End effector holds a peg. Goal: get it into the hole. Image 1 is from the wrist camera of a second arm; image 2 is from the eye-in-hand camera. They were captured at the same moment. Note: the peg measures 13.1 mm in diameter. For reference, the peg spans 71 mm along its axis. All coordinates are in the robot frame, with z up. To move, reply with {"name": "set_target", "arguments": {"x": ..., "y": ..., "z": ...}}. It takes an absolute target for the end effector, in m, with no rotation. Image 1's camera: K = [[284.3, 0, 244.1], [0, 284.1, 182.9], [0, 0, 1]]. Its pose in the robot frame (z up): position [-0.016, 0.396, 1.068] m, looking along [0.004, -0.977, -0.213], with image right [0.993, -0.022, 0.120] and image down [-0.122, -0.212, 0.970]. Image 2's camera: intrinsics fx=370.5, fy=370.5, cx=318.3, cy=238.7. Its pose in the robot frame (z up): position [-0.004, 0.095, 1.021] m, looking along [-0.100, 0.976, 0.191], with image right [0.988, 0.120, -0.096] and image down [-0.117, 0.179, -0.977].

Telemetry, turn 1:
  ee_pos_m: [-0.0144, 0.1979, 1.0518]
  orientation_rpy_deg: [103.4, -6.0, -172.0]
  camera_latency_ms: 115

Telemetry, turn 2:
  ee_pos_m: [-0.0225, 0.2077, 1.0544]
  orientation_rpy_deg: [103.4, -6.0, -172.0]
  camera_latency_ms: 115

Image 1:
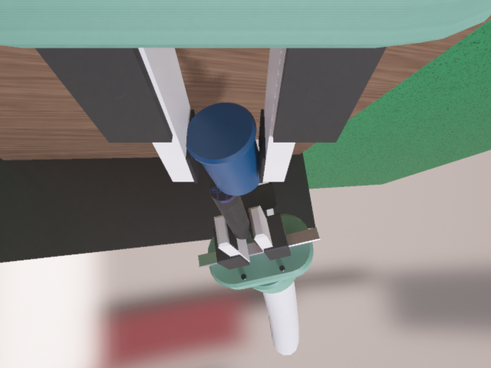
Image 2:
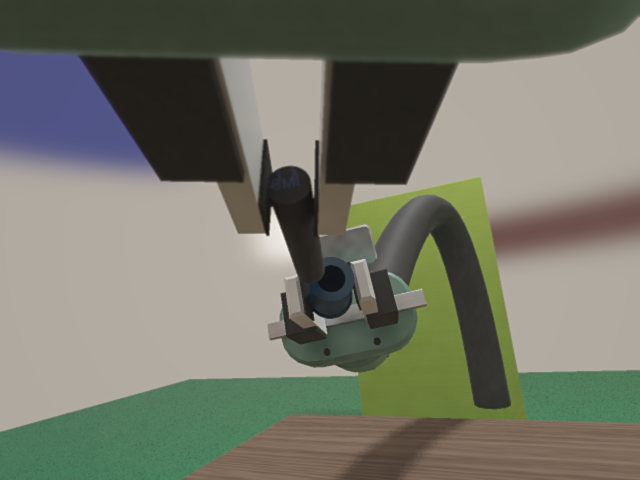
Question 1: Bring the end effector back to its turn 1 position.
{"name": "set_target", "arguments": {"x": -0.0144, "y": 0.1979, "z": 1.0518}}
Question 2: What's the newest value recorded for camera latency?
115 ms
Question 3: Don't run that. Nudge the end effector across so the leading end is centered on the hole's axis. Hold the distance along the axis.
{"name": "set_target", "arguments": {"x": -0.0128, "y": 0.2086, "z": 1.0527}}
